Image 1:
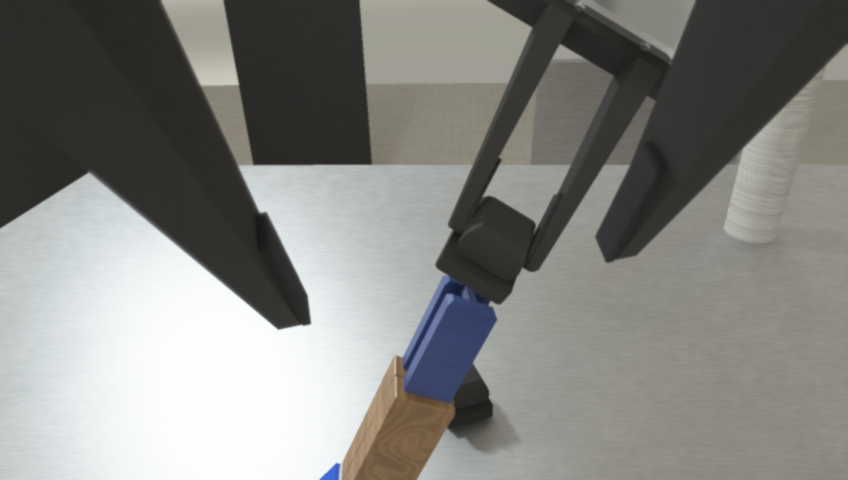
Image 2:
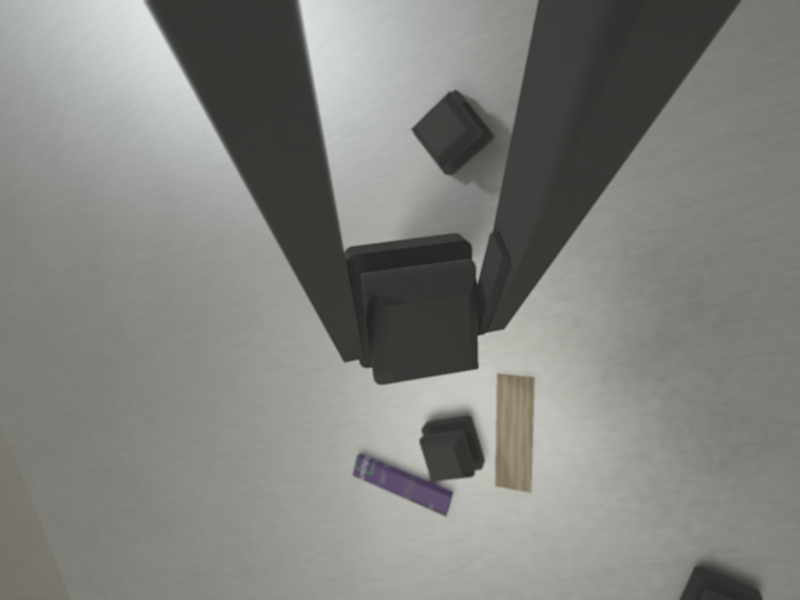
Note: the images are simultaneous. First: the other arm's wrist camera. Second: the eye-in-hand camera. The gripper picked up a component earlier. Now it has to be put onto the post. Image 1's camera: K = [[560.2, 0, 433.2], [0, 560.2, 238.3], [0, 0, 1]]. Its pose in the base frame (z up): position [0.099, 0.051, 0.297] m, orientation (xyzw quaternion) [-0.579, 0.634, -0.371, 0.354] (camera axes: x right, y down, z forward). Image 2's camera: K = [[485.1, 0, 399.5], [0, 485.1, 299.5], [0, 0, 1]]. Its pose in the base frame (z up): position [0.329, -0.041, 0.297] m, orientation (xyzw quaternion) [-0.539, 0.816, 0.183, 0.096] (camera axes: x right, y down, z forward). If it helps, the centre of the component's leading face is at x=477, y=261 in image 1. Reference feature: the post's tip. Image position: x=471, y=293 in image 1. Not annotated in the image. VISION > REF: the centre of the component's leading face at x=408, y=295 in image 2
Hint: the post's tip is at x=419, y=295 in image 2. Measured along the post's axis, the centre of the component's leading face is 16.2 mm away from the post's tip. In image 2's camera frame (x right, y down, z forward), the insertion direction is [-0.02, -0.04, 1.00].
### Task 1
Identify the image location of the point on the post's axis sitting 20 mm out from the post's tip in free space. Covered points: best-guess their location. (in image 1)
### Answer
x=489, y=259
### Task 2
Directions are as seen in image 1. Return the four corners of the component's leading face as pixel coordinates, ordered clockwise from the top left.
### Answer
x=457, y=220, x=518, y=256, x=500, y=307, x=433, y=267
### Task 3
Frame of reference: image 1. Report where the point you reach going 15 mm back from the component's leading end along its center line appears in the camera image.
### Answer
x=492, y=242
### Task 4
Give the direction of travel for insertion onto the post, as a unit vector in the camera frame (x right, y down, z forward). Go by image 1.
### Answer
[-0.39, 0.83, 0.41]
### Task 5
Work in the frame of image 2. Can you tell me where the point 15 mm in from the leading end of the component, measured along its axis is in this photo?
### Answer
x=418, y=315
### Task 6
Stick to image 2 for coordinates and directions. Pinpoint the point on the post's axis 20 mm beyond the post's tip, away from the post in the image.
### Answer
x=423, y=297
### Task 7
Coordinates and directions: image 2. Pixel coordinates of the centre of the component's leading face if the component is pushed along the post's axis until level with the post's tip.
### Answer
x=406, y=294
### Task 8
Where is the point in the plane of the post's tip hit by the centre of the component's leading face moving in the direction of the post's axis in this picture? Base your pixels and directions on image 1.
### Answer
x=463, y=288
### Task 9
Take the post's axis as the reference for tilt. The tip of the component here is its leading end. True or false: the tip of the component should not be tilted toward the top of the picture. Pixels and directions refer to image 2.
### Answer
True
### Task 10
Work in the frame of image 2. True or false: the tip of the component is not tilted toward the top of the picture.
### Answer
False
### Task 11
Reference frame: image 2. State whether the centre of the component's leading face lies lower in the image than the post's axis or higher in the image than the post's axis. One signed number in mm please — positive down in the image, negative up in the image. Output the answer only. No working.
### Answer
-0.5
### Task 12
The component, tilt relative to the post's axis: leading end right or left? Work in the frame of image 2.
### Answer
Left
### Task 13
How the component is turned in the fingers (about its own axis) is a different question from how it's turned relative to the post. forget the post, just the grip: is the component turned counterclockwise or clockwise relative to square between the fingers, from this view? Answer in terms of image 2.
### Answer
clockwise
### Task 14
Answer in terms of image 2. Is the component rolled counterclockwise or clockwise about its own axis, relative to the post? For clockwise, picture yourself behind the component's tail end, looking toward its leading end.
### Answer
Clockwise
